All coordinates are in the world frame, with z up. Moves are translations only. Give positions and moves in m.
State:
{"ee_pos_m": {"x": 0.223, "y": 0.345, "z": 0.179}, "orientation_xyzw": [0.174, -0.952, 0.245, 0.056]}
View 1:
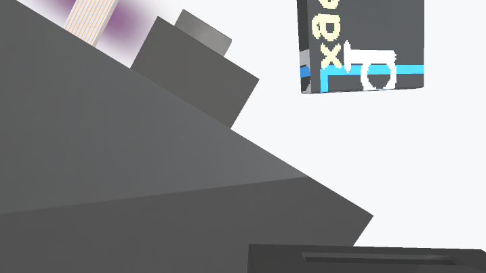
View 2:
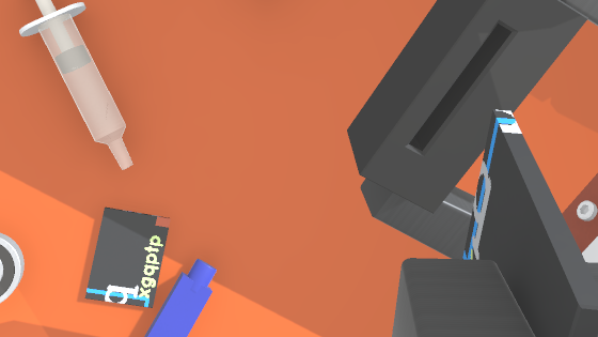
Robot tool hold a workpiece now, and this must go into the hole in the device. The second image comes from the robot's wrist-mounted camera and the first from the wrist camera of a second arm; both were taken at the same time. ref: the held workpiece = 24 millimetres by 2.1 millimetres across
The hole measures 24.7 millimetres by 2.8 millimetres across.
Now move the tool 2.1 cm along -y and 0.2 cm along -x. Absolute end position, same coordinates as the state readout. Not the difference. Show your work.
Now at {"x": 0.223, "y": 0.345, "z": 0.179}
Move by {"x": -0.002, "y": -0.021, "z": 0.000}
x: 0.223 - 0.002 = 0.221
y: 0.345 - 0.021 = 0.324
z: 0.179 + 0.000 = 0.179
Answer: {"x": 0.221, "y": 0.324, "z": 0.179}
